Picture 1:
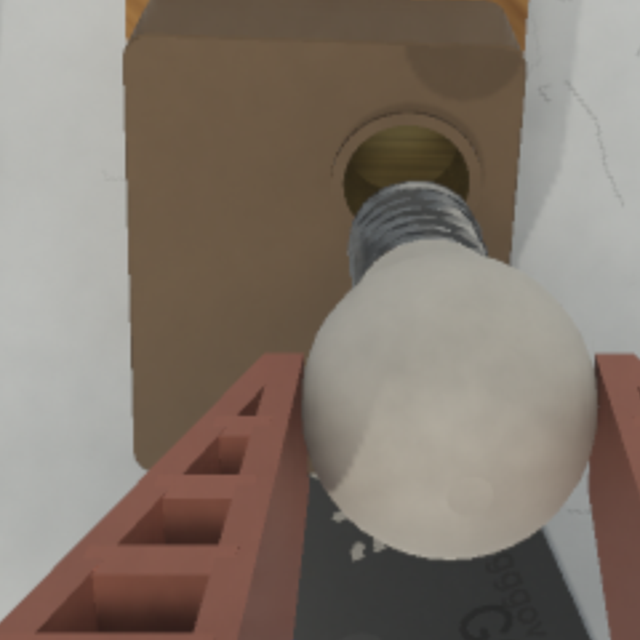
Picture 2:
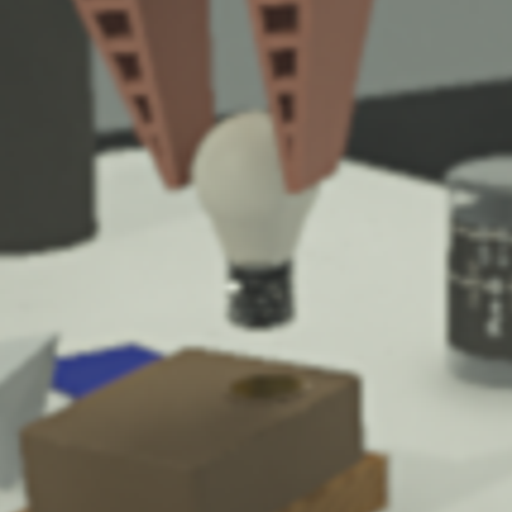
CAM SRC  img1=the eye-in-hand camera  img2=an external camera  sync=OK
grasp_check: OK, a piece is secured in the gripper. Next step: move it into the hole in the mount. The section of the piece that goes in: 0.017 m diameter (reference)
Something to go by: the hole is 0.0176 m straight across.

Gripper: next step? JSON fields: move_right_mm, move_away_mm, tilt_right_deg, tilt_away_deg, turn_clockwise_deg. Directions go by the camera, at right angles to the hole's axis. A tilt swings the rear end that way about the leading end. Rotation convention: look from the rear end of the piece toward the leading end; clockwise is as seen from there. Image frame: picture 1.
{"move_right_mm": 0.0, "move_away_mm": 0.0, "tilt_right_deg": -3, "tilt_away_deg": 0, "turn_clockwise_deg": 0}
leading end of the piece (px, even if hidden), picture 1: (413, 238)
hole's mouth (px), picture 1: (406, 184)
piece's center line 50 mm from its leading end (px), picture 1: (469, 493)
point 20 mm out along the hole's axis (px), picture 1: (414, 251)
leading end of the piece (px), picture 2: (261, 320)
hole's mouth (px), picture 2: (265, 385)
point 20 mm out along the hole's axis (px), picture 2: (260, 306)
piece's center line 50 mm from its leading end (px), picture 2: (256, 116)
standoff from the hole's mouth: 16.5 mm
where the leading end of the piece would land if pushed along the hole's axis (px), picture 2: (265, 385)
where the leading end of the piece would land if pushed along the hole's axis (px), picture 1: (406, 183)
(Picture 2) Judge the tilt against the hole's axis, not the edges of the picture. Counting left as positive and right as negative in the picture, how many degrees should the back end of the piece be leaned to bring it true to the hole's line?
2.1°
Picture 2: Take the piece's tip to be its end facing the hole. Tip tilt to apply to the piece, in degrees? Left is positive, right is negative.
-2.1°
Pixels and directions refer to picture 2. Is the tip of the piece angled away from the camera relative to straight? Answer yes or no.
yes
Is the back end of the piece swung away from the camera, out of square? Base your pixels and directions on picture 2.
No
